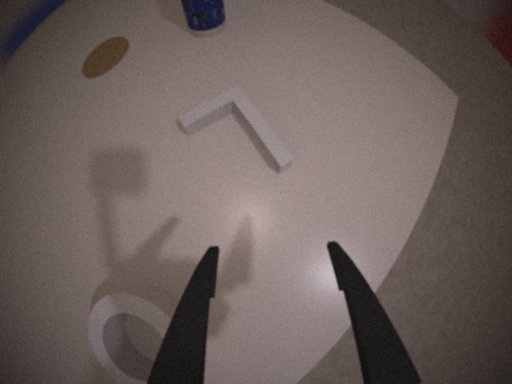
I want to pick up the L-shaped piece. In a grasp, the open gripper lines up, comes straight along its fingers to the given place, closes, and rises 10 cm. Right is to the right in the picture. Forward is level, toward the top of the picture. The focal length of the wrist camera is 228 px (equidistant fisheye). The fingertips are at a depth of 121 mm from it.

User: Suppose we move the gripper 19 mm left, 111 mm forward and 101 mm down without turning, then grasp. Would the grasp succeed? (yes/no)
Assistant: no

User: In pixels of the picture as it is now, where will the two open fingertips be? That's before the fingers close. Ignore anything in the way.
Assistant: (220, 140) and (275, 139)

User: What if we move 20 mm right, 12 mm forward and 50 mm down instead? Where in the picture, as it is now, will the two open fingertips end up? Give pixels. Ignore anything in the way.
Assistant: (256, 230) and (331, 226)

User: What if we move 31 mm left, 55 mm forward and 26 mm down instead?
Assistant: (184, 167) and (268, 164)

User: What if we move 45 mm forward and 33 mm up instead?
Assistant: (210, 145) and (341, 143)

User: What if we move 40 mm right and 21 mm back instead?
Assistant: (291, 285) and (386, 272)

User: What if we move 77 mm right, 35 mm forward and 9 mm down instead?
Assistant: (345, 189) and (415, 187)

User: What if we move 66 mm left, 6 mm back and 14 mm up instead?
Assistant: (103, 250) and (203, 256)

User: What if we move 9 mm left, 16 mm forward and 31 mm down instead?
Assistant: (214, 223) and (300, 221)

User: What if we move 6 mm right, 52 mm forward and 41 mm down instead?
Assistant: (237, 176) and (315, 174)
